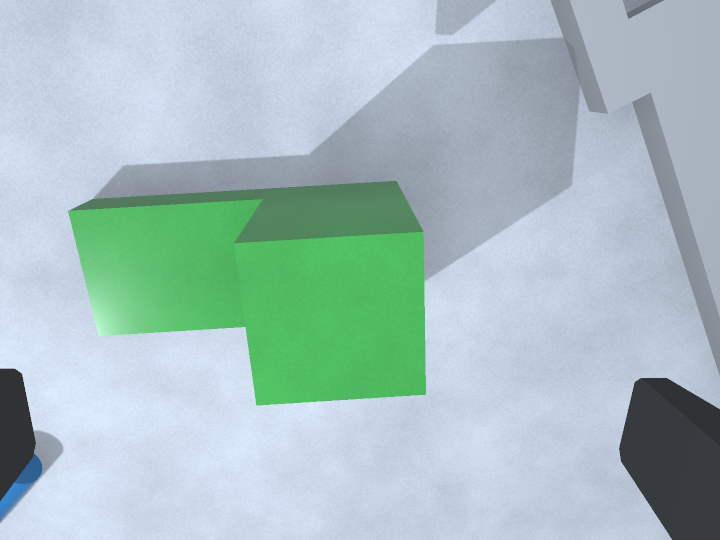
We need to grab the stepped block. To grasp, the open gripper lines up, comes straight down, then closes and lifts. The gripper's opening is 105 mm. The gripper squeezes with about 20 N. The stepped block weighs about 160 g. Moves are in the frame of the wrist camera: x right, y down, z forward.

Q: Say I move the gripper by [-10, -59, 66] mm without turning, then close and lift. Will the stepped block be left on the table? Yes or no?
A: Yes

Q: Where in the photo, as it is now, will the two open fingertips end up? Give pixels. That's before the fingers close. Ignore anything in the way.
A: [133, 151] and [485, 162]

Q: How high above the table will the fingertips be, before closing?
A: 24 mm
